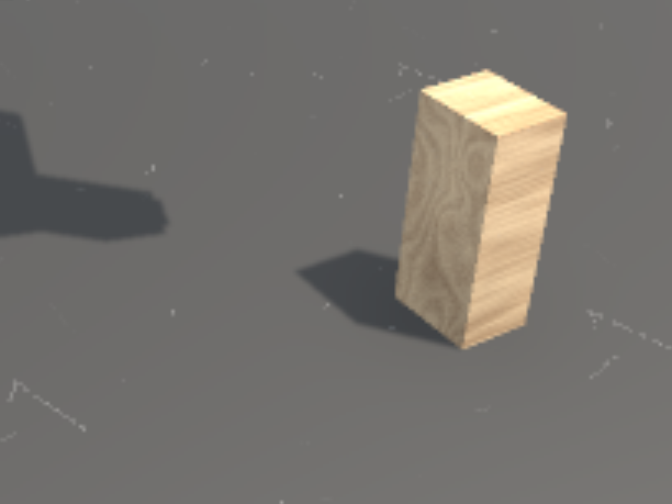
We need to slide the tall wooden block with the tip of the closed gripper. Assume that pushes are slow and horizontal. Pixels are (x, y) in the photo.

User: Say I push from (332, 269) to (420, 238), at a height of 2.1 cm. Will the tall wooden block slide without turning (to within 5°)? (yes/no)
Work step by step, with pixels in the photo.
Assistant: In the photo, it goes mostly right.
The center of mass is at (474, 211). Projected to the push's height, it's at (468, 252).
The push's line passes above the center of mass.
Pushing right, above the center of mass, turns it clockwise.
Answer: no
